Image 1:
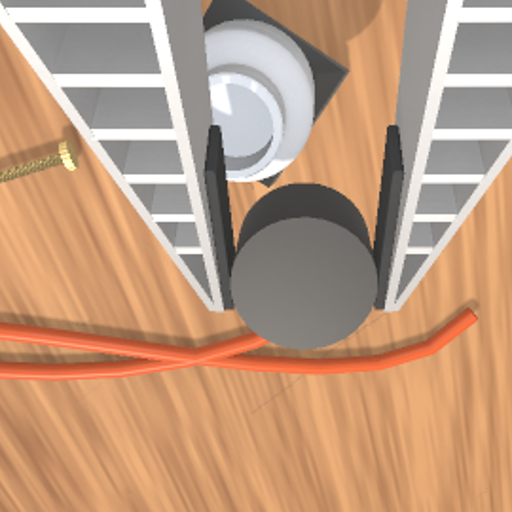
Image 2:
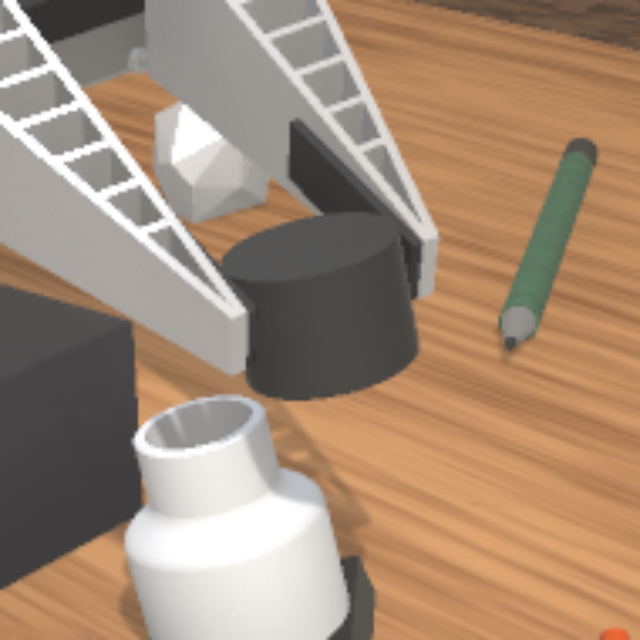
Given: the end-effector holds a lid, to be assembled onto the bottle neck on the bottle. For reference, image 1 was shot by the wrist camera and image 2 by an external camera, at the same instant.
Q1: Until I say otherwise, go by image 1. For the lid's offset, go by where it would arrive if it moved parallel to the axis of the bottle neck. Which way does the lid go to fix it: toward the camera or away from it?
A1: Toward the camera, 17.6 mm.

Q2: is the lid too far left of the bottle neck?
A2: no

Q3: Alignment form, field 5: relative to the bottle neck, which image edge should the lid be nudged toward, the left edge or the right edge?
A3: Left edge
